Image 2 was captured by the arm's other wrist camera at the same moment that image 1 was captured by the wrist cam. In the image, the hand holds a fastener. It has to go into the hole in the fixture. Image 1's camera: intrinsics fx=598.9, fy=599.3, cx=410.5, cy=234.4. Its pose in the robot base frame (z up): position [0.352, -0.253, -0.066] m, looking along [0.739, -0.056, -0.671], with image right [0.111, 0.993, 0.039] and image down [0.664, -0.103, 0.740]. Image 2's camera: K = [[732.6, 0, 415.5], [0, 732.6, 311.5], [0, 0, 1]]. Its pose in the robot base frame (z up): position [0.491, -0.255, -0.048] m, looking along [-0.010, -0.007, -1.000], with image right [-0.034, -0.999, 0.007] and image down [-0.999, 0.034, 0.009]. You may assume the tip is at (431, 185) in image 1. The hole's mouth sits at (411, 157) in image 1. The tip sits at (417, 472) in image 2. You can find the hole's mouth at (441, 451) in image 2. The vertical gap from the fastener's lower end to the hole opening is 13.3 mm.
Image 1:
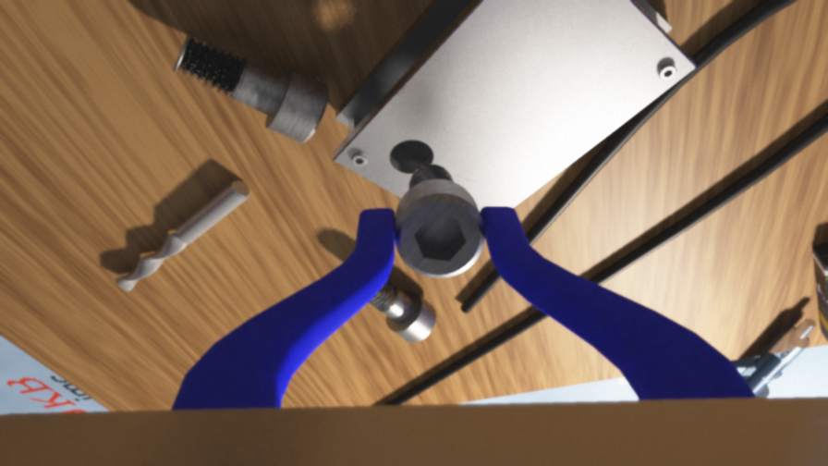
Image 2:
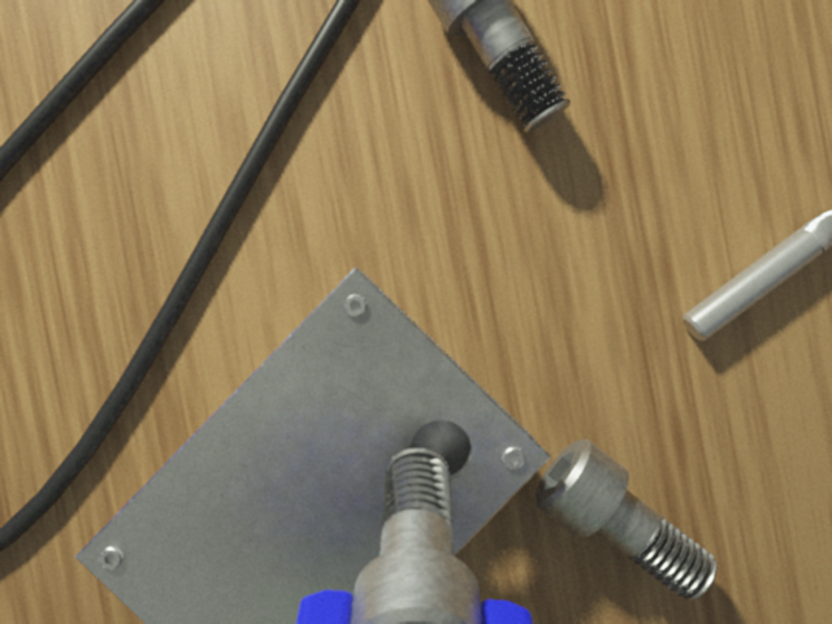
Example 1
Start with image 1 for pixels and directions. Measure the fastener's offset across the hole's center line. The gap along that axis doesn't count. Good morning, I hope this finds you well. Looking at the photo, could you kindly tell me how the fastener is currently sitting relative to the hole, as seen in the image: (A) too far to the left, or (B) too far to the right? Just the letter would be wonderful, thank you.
B

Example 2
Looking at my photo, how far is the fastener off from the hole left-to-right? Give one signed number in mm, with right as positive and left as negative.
+5 mm

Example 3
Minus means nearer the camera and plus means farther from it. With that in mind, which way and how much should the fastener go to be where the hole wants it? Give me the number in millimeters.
+1 mm

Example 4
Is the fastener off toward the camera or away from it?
toward

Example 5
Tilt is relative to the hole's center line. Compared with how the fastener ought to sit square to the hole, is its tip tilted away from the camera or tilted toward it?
Away from the camera
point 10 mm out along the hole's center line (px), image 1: (413, 181)
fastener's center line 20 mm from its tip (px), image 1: (435, 209)
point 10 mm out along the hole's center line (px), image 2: (443, 461)
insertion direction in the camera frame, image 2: [-0.01, -0.01, 1.00]
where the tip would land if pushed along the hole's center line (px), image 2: (417, 457)
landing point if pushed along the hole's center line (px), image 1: (428, 152)
